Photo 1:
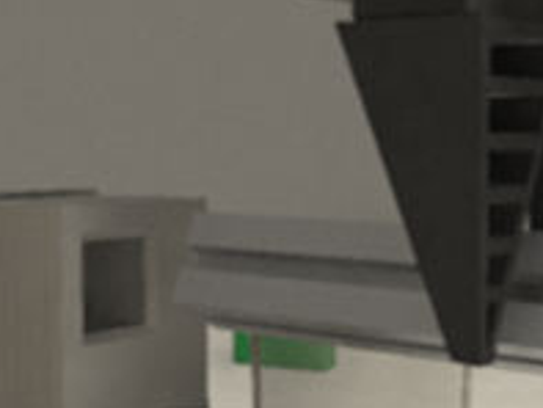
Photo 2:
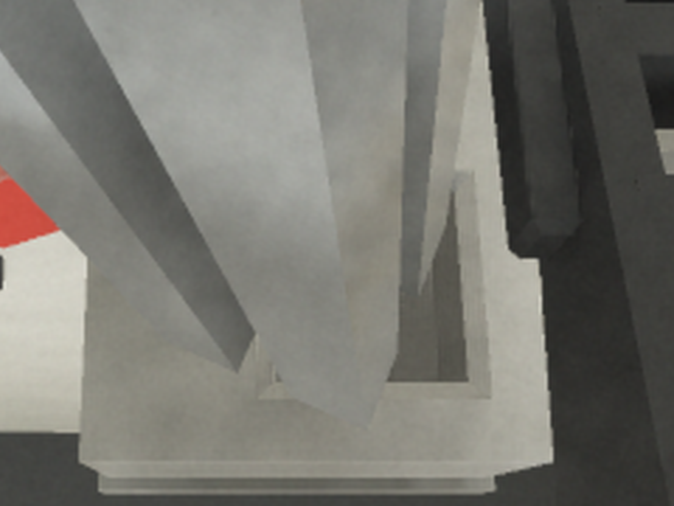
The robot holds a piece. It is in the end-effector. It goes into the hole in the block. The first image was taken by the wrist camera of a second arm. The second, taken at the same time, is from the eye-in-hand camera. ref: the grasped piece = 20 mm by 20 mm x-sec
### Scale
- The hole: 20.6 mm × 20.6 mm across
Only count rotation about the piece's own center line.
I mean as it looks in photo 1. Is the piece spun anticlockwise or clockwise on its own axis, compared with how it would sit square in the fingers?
Clockwise
